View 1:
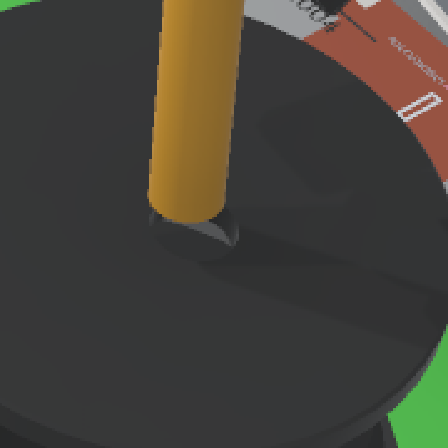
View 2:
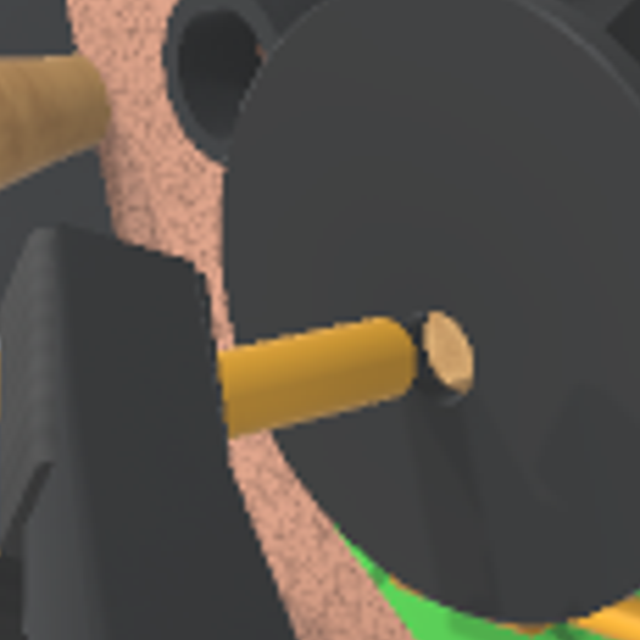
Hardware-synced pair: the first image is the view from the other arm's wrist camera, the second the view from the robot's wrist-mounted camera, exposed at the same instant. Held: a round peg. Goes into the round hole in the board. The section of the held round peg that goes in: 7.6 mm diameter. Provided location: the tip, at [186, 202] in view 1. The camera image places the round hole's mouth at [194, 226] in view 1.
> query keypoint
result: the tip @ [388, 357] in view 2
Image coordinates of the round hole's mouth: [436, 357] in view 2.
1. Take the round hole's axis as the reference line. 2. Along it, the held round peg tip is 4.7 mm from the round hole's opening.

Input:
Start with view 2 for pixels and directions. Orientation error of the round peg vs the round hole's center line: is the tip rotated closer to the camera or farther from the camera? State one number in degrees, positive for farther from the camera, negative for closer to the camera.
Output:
7
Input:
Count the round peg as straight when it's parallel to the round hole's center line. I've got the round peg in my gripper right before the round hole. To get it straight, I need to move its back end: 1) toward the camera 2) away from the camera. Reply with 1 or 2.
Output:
2
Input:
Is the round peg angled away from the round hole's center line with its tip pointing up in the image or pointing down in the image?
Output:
down
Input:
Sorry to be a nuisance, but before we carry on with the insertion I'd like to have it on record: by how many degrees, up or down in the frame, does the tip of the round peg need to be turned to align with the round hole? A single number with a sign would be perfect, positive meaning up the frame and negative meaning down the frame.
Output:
+5°
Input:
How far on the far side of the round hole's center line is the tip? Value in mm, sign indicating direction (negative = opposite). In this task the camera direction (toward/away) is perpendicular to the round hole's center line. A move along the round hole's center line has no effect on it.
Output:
1
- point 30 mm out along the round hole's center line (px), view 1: [246, 18]
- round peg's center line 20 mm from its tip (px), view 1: [200, 45]
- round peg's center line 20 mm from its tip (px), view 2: [237, 392]
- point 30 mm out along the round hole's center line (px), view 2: [194, 452]
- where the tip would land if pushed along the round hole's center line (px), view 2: [422, 344]
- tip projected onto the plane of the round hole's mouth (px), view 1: [178, 232]
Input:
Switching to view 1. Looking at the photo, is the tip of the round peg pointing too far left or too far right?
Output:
It's pointing too far right.
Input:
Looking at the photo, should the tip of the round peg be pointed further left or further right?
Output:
It should be pointed further left.
